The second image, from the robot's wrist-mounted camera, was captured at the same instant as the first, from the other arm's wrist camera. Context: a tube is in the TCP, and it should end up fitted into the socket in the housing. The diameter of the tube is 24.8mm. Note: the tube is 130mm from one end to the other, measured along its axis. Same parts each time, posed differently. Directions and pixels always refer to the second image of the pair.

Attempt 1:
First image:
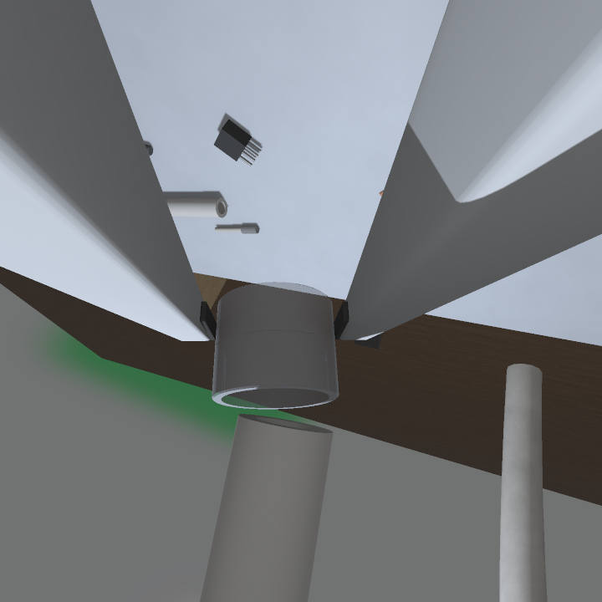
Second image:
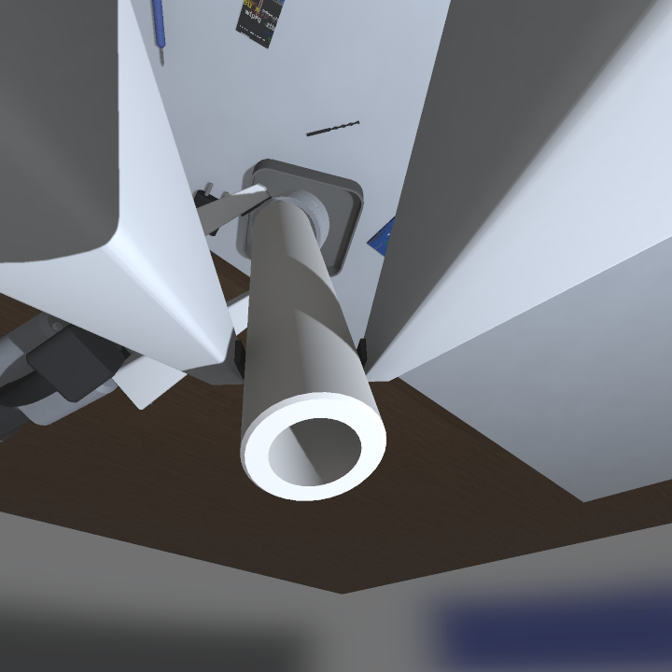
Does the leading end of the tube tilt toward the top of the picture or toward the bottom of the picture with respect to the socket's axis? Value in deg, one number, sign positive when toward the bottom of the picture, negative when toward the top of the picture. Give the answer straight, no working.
-4
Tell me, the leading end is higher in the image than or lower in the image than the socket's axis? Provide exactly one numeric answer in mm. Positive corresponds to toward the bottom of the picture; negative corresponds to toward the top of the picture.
-2.9

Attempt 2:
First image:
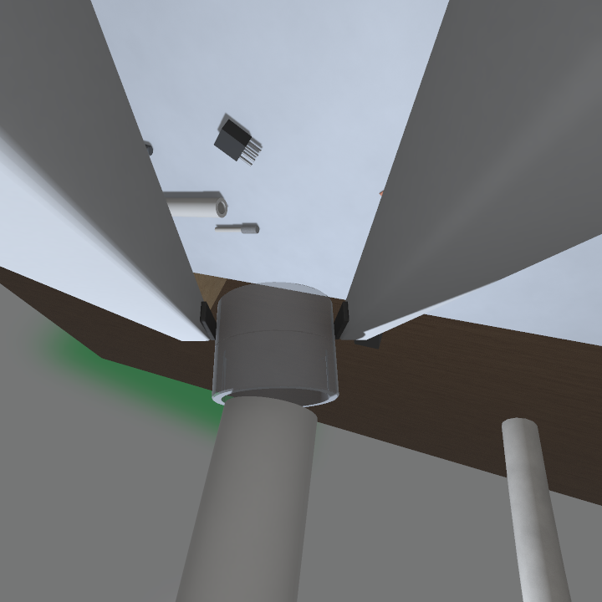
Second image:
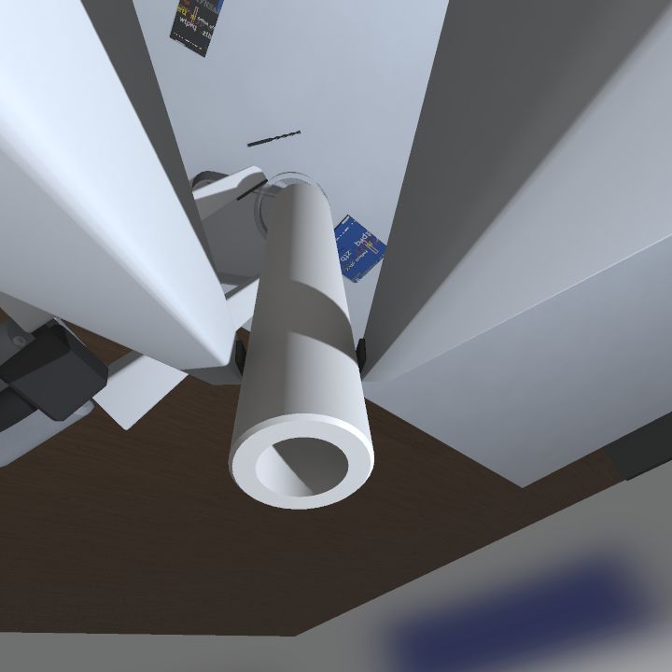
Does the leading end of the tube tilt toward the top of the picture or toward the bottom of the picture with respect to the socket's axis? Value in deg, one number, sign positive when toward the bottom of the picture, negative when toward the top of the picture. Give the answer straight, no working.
-13
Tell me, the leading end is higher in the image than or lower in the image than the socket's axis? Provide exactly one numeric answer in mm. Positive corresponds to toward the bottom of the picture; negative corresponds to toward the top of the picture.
-0.5

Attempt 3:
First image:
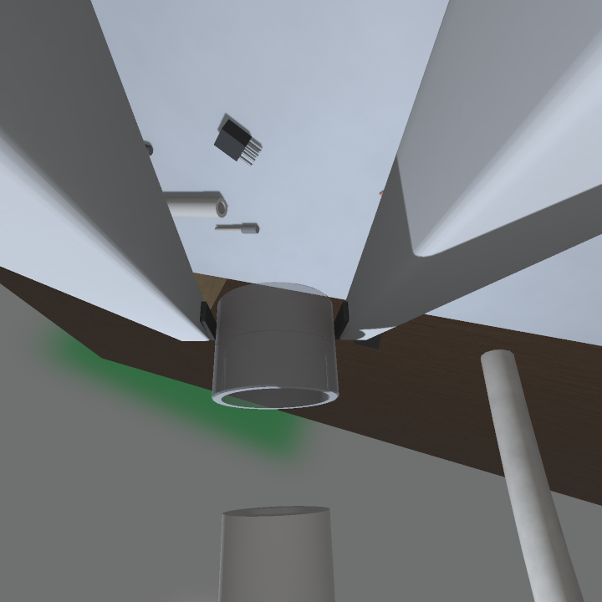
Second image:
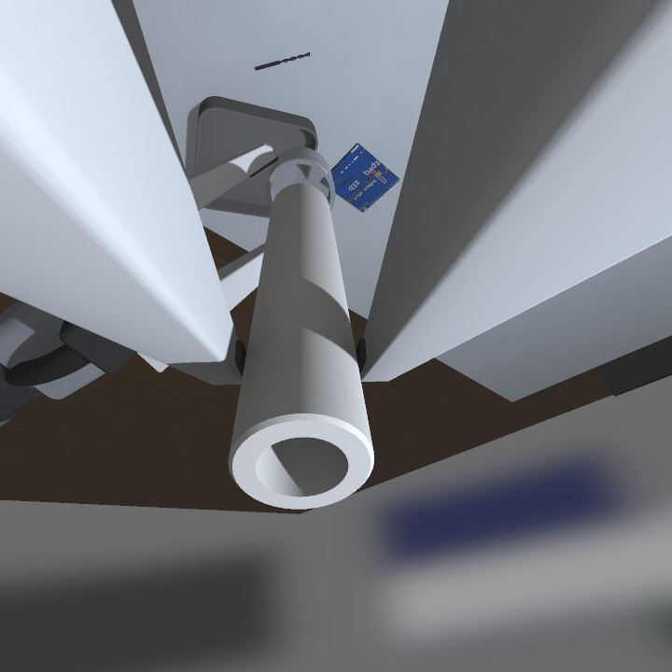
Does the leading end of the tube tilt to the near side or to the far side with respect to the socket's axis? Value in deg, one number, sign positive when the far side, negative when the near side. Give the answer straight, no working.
0
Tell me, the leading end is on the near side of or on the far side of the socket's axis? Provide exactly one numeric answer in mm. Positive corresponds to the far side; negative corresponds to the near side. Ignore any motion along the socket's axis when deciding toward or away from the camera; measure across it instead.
0.0

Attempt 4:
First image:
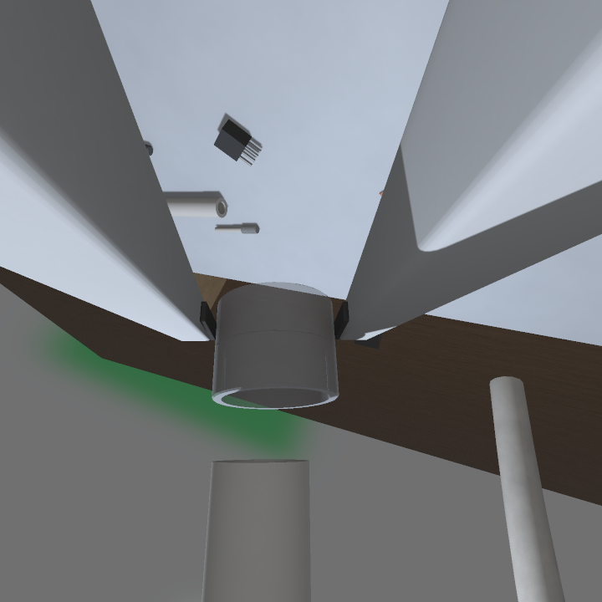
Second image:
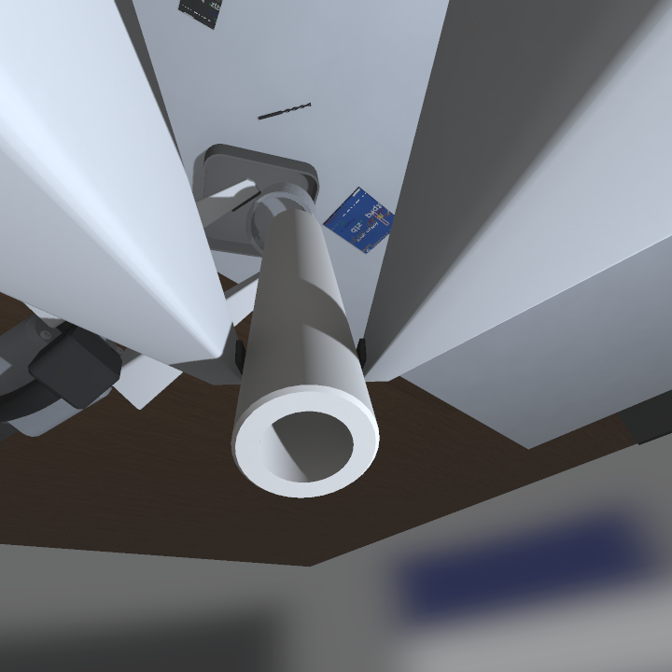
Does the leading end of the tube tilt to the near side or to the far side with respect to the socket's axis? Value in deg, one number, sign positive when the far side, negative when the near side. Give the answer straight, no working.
2

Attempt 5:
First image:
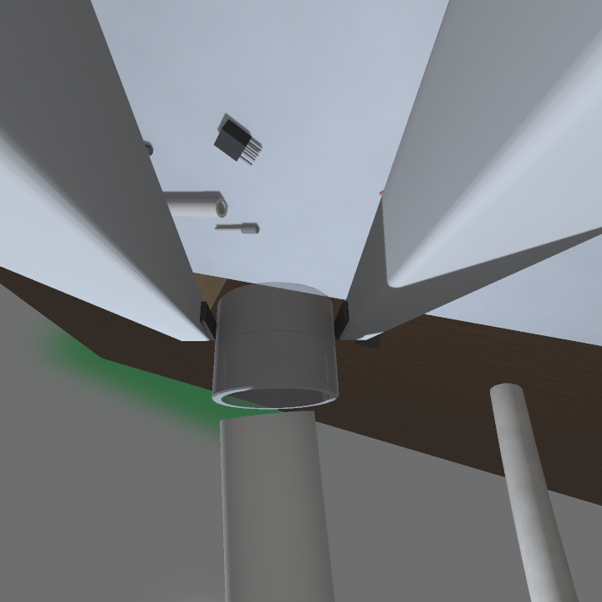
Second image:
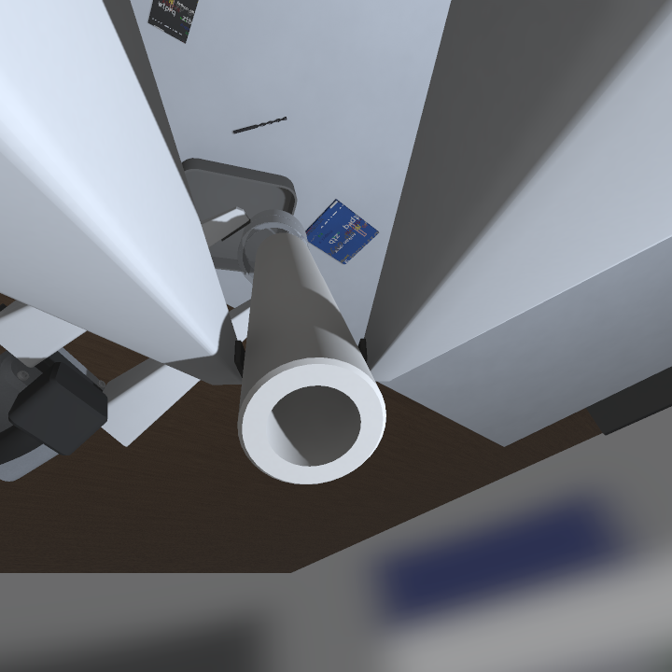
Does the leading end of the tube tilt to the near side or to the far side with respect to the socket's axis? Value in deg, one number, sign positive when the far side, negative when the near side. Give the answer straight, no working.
7
